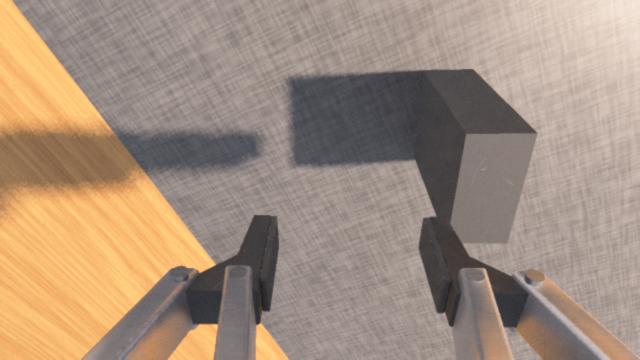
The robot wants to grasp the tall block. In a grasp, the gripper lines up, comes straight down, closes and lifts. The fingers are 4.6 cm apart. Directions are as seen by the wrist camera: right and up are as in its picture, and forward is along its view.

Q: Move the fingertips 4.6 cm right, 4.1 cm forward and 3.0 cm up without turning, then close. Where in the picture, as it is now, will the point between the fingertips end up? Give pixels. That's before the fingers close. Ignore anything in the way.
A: (451, 147)

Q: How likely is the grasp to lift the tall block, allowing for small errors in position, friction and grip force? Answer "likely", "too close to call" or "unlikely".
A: likely

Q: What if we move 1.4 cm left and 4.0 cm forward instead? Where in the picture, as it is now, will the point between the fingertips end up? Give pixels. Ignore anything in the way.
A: (309, 219)

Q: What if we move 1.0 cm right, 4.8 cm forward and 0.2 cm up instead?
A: (364, 214)

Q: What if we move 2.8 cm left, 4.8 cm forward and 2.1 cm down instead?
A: (278, 265)

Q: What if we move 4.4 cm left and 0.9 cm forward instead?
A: (220, 228)

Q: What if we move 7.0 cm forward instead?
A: (339, 214)

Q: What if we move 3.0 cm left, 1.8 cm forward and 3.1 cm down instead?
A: (264, 309)

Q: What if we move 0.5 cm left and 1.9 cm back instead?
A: (335, 239)

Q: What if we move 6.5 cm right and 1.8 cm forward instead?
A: (522, 225)
